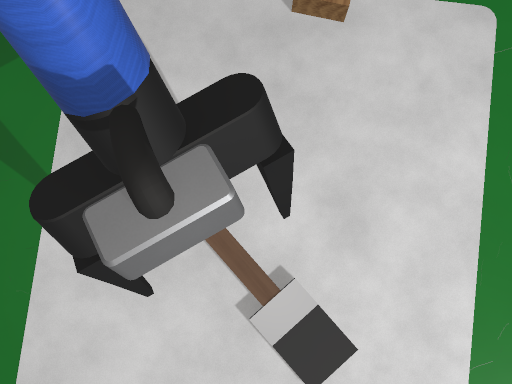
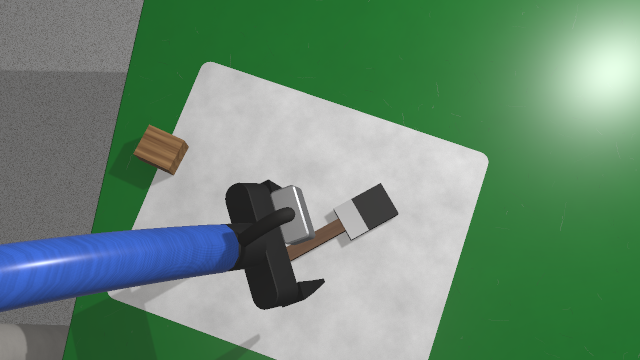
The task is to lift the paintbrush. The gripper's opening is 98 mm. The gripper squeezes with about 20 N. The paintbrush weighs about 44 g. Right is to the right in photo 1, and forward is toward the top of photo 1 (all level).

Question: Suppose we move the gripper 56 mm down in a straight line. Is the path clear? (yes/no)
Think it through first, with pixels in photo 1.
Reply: Path of the gripper's tip: (217, 253) to (223, 254)
Height above the table: 75 mm to 19 mm
Nothing is in the way.
Answer: yes
